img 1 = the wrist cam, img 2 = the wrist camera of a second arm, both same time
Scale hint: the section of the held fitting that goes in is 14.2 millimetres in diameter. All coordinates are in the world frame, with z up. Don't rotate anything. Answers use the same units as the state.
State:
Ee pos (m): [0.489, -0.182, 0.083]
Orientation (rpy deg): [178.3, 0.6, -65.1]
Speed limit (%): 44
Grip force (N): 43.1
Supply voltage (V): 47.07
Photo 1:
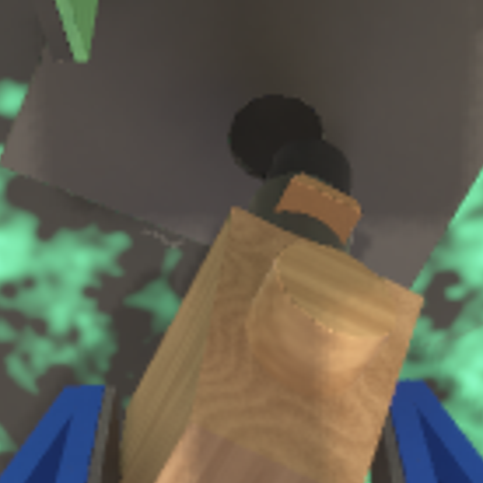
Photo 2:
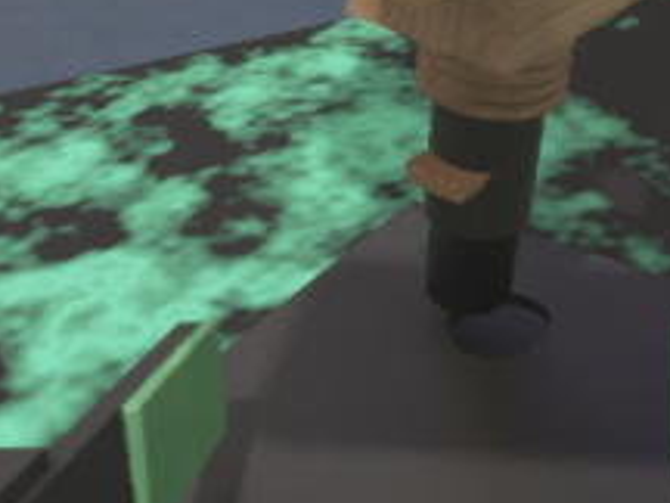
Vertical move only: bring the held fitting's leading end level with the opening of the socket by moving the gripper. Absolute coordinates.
[0.489, -0.182, 0.080]
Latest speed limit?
44%
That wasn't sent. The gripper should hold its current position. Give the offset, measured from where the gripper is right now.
[0.000, 0.000, 0.000]
